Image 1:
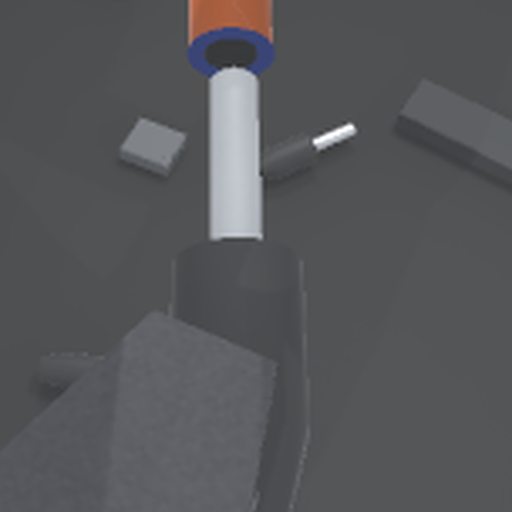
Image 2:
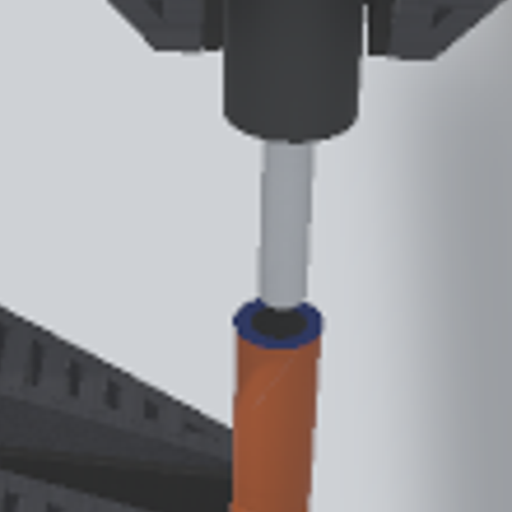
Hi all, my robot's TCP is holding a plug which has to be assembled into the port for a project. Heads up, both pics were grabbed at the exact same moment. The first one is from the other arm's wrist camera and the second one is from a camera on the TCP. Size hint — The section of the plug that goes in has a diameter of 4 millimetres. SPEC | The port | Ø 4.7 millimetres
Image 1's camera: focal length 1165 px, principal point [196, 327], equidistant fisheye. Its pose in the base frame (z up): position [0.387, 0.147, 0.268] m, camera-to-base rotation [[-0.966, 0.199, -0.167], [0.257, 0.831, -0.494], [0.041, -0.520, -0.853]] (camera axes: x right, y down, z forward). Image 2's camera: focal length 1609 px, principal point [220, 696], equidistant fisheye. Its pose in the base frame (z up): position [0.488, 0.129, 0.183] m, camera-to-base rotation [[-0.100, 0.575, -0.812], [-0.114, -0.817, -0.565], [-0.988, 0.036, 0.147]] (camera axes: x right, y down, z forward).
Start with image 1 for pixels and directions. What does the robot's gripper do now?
It's lined up and straight, so guide it straight in.
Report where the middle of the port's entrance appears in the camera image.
[231, 54]
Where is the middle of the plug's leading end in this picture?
[233, 76]
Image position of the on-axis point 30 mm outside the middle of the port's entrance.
[236, 385]
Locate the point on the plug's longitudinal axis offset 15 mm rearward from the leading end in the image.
[236, 232]
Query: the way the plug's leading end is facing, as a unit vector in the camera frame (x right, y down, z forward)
[0.00, -0.92, 0.39]
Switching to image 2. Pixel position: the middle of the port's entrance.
[278, 322]
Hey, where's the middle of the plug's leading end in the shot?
[282, 299]
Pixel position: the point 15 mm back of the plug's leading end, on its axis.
[288, 143]
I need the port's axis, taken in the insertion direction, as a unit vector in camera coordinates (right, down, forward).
[-0.01, 0.65, 0.76]
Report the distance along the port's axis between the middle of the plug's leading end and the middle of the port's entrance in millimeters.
2.2 mm
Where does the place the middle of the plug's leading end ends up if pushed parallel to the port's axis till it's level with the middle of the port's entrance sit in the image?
[281, 321]
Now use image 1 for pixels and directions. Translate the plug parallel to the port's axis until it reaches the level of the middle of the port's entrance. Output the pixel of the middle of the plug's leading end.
[233, 55]
